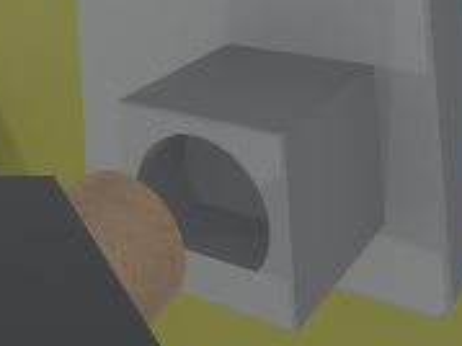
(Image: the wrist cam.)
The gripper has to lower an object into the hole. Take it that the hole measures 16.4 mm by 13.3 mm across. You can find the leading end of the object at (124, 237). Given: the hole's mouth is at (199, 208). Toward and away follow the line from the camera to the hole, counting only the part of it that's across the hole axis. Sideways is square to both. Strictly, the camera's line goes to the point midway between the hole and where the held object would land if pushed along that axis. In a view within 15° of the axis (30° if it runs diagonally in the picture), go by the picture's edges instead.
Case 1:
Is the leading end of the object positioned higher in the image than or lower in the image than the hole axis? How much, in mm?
higher, 2.2 mm

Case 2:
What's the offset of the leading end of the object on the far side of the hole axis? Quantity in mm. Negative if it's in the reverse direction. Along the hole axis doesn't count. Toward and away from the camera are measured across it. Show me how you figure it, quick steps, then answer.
Tip at (124, 237), hole at (199, 208)
Gap along the axis ≈ 10.7 mm
Pushed straight in, it lands at (173, 201)
Its miss has a component of 17.2 px away from the camera
Scale that way ≈ 6.99 px/mm
Offset = 17.2 / 6.99 = 2.5 mm
Answer: 2.5

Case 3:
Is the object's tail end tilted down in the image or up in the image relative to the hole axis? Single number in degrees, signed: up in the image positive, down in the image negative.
-3

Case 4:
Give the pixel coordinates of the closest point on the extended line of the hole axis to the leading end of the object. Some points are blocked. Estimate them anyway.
(151, 246)

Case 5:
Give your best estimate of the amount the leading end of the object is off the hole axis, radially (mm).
3.3 mm
